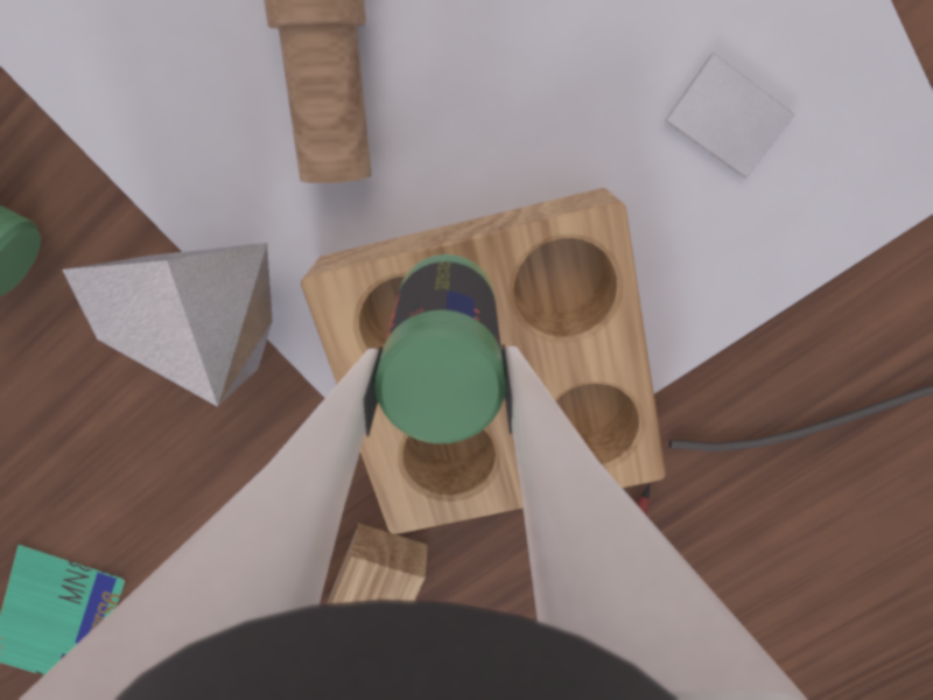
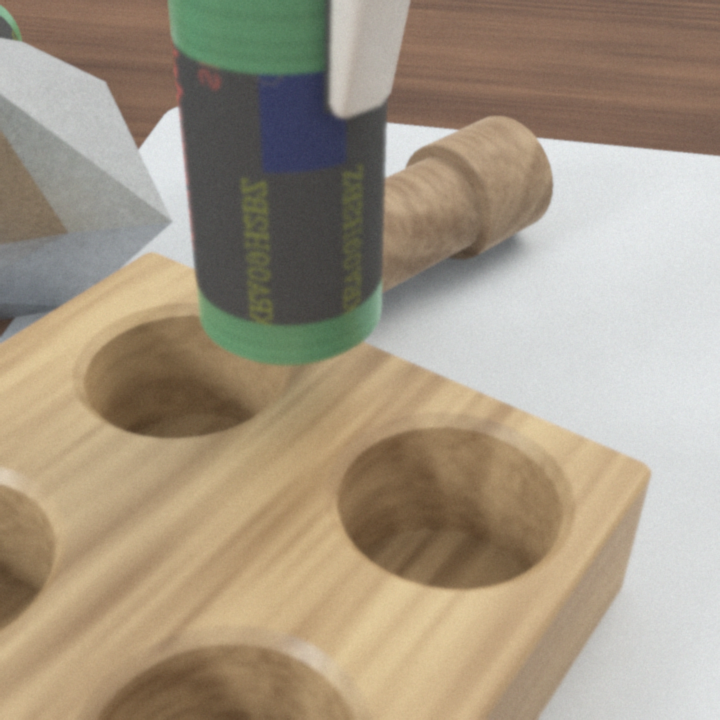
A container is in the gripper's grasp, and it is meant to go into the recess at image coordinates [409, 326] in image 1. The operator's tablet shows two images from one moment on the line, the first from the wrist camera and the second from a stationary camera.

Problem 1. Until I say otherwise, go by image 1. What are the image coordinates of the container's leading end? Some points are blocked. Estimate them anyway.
[446, 299]
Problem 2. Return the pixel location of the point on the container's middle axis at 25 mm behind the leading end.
[445, 325]
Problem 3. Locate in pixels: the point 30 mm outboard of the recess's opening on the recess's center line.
[402, 357]
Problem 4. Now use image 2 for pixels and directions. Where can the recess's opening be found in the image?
[183, 365]
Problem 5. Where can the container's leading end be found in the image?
[290, 316]
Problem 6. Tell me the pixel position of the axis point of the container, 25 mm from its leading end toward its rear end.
[286, 203]
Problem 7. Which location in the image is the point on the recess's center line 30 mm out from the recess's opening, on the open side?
[171, 236]
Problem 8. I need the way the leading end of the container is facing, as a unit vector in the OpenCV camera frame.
[-0.01, 0.78, 0.62]
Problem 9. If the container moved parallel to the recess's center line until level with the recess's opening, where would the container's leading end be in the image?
[291, 369]
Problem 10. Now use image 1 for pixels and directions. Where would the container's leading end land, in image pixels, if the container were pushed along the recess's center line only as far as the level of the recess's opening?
[447, 288]
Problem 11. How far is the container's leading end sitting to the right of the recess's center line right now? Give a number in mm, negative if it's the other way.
+12.3
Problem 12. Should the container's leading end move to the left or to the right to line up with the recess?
left
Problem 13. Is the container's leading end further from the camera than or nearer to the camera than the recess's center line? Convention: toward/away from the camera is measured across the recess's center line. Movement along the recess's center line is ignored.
nearer
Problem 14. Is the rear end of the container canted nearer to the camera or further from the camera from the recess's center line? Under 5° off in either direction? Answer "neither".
neither
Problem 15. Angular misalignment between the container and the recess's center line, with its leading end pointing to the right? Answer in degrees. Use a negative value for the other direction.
0
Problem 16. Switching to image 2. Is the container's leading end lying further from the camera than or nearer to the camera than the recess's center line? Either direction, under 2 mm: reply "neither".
nearer
